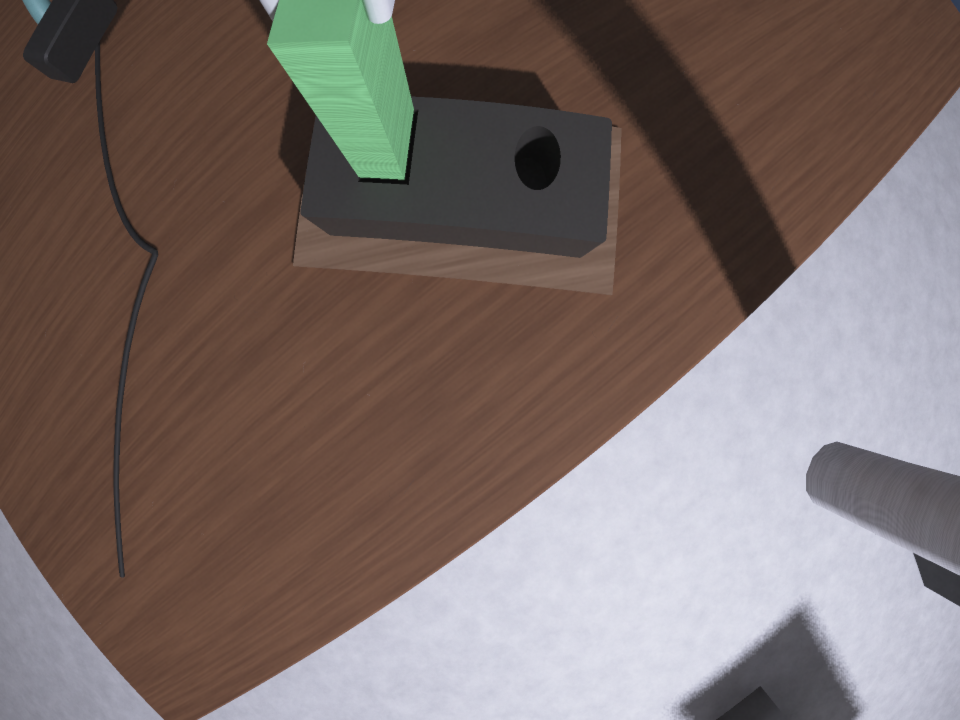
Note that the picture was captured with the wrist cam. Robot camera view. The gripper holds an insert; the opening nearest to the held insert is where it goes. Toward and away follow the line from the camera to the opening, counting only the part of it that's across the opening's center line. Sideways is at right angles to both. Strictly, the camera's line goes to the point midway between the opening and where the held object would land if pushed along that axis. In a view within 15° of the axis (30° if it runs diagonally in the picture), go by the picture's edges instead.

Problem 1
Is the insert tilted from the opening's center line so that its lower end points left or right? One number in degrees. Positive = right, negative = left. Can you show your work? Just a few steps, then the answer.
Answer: Lower end at (386, 142)
50 mm back along its center line: (368, 98)
If it were straight, that would be at (367, 99)
The difference has a component of 0.5 px right
At about 2.5 px/mm, that's 0.5 / 2.5 = 0.2 mm
Its tail end leans asin(0.2 / 50) = 0° that way
Final answer: 0
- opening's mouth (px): (388, 144)
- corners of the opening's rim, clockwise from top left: (369, 107), (418, 109), (408, 184), (358, 182)
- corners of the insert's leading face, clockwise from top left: (369, 107), (413, 109), (404, 179), (358, 177)
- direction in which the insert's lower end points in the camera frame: [-0.01, -0.04, 1.00]
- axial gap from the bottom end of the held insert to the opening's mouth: 1.6 mm
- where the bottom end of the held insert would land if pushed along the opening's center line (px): (386, 143)
